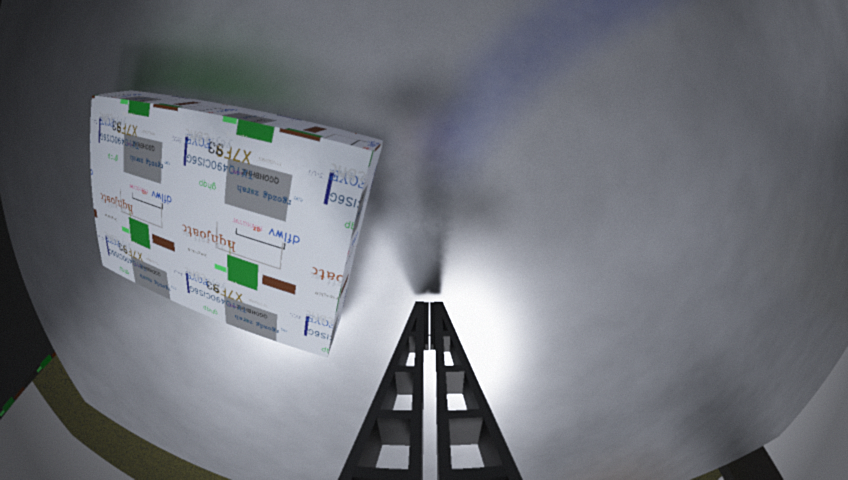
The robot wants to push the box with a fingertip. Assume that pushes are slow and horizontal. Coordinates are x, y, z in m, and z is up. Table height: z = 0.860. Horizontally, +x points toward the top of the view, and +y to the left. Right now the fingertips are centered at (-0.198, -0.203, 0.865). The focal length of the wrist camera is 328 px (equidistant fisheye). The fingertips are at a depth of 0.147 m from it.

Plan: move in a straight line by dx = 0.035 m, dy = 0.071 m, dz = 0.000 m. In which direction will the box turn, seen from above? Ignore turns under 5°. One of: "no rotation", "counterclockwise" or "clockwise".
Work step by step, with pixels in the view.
The push goes from (429, 304) to (268, 233).
In the view, it goes mostly left.
The center of mass is at (203, 211). Projected to the push's height, it's at (214, 205).
The push's line passes through the center of mass.
Pushing left, through the center of mass, slides it with almost no turn.
Answer: no rotation

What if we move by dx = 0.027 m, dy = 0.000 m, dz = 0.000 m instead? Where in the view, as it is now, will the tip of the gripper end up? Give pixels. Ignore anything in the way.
(429, 251)
